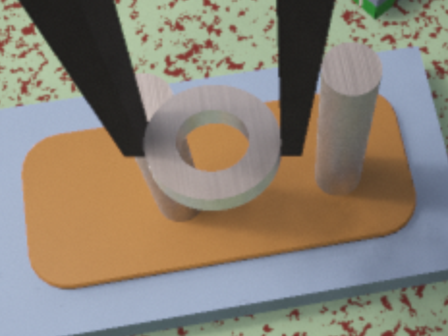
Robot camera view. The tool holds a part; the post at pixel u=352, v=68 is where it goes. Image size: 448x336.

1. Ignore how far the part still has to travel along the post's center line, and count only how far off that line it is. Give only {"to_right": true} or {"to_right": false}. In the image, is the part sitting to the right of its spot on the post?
{"to_right": false}
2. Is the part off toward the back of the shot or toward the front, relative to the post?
Toward the front
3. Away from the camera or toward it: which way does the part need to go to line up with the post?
away
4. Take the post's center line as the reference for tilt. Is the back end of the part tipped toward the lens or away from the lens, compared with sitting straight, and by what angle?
Away from the lens, 6°
